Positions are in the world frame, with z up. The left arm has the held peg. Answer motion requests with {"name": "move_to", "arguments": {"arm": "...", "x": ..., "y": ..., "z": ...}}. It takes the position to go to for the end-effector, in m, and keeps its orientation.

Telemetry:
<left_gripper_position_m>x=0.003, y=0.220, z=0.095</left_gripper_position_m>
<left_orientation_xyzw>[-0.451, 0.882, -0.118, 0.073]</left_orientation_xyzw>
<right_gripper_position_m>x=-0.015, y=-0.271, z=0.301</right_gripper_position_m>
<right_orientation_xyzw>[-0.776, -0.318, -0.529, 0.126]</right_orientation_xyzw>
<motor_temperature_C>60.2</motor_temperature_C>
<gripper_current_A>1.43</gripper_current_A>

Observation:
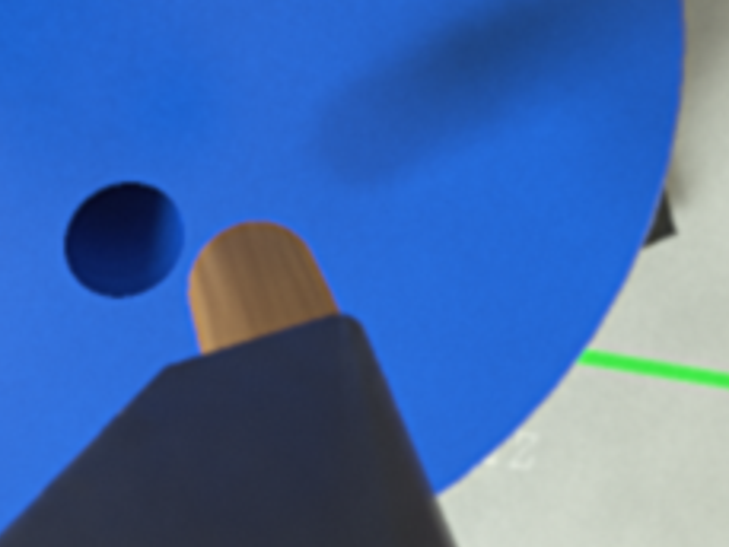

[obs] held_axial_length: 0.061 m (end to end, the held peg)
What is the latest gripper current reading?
1.43 A
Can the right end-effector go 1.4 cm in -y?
{"name": "move_to", "arguments": {"arm": "right", "x": -0.015, "y": -0.285, "z": 0.301}}
